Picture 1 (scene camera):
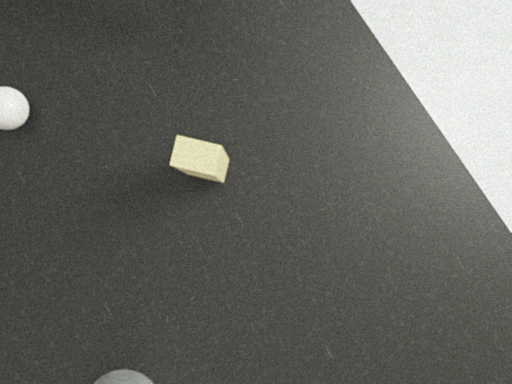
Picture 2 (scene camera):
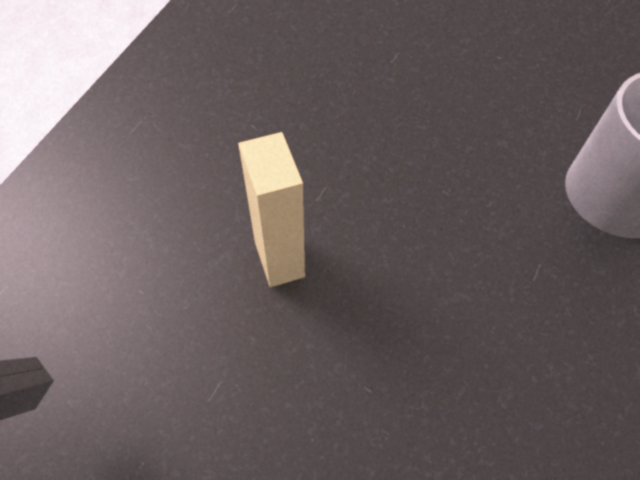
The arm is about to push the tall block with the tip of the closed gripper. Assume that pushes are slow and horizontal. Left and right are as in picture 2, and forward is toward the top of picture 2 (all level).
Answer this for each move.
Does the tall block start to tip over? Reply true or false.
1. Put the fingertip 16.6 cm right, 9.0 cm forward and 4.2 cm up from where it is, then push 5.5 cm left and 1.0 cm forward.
true
